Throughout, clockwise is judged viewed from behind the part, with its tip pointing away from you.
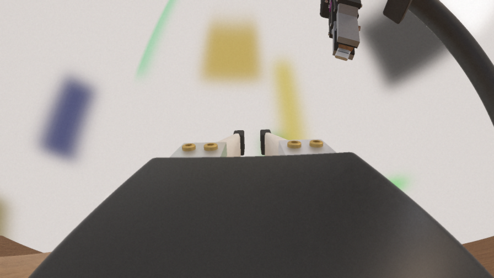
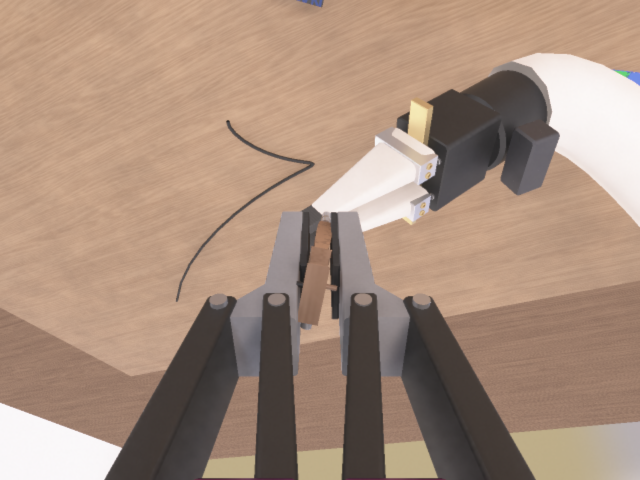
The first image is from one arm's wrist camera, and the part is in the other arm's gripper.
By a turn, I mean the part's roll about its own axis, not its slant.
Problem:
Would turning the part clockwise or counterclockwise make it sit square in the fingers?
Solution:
Counterclockwise

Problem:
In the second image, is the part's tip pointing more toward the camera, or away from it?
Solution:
Away

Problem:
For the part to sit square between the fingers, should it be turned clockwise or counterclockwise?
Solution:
Counterclockwise
